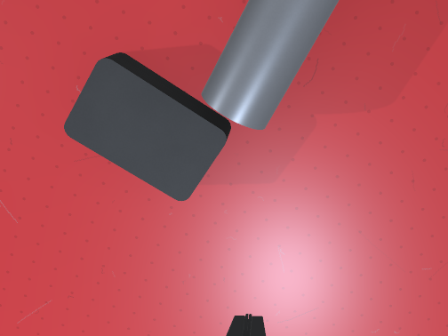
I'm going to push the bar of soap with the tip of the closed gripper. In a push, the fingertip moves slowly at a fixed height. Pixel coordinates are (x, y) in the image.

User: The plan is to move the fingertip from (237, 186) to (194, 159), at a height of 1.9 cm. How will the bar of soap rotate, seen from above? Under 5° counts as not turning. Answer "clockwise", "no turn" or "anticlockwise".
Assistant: no turn
